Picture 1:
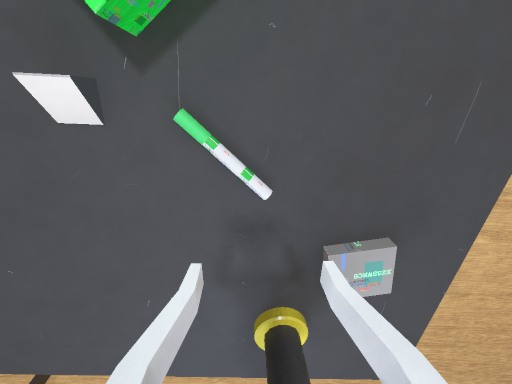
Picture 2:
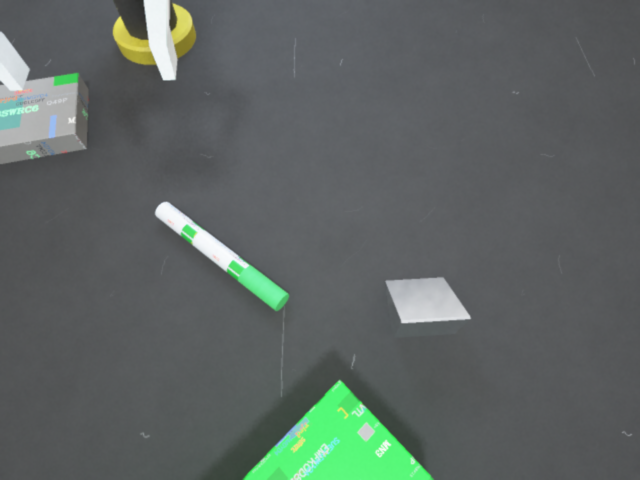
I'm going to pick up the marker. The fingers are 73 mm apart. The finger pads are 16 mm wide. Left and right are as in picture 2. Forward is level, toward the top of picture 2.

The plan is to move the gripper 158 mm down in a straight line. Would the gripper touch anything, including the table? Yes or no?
No
